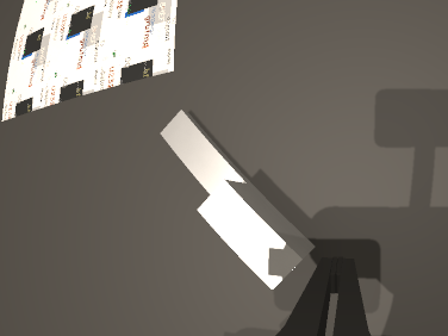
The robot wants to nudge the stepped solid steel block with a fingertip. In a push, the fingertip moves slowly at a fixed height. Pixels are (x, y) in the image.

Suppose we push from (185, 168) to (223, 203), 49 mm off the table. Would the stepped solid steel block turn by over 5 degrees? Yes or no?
No
